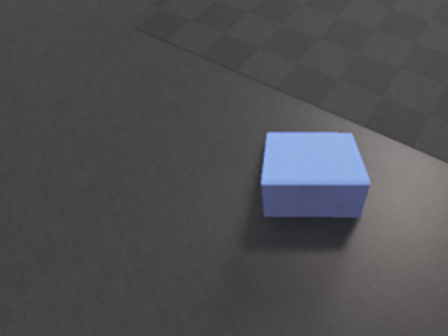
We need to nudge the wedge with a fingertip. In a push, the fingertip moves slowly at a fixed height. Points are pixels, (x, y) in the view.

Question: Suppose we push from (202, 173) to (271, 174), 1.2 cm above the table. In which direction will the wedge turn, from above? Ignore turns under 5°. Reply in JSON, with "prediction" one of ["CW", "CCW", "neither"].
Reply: {"prediction": "neither"}
